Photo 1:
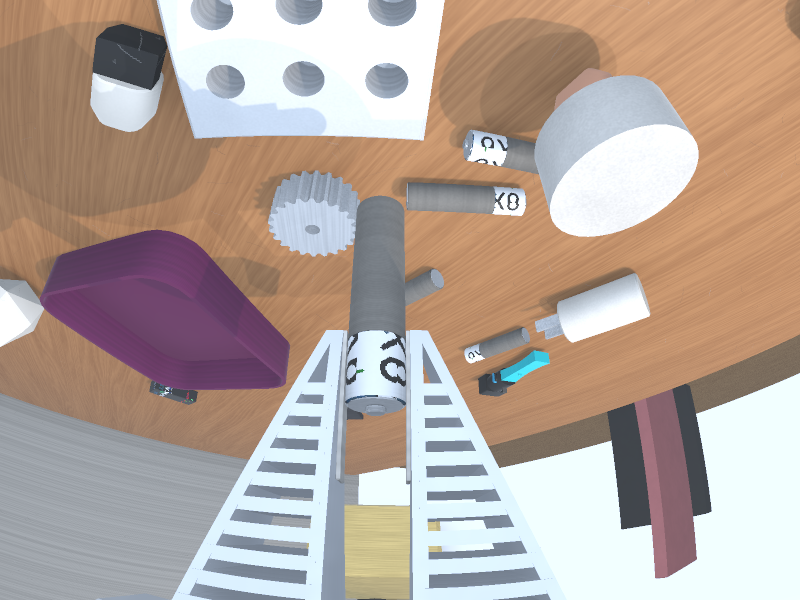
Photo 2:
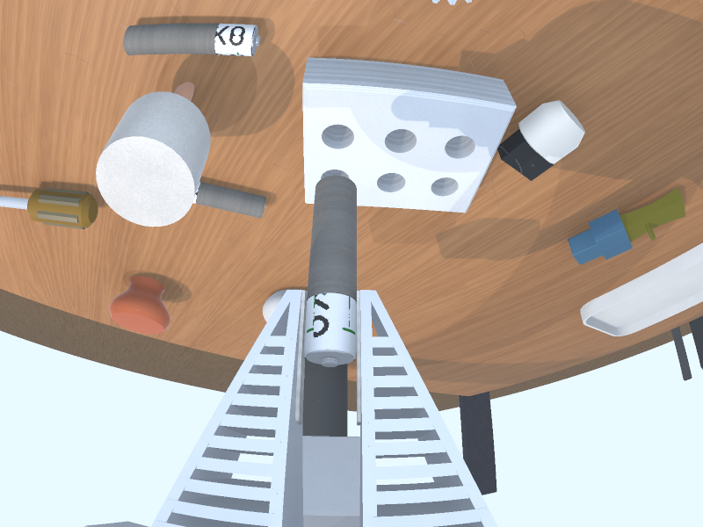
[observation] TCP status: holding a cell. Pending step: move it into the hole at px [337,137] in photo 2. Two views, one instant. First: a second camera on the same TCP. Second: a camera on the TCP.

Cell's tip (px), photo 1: (380, 210)
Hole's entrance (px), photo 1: (386, 81)
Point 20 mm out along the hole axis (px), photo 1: (384, 125)
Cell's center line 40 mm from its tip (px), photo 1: (375, 384)
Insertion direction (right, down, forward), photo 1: [0.00, -0.87, 0.50]
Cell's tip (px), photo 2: (336, 188)
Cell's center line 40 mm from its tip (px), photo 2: (330, 339)
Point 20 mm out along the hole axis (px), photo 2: (336, 179)
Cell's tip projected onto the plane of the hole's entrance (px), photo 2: (339, 107)
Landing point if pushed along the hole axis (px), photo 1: (384, 119)
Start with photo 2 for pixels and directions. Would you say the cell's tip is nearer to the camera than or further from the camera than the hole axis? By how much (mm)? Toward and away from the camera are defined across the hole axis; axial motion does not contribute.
Nearer, 12 mm
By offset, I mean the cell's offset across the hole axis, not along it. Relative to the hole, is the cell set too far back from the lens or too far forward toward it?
Too far forward toward the lens, 12 mm.
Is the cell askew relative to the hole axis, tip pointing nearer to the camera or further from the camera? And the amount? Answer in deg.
0°
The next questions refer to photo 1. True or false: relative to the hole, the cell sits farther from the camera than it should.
True
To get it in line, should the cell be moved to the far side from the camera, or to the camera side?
To the camera side, 12 mm.
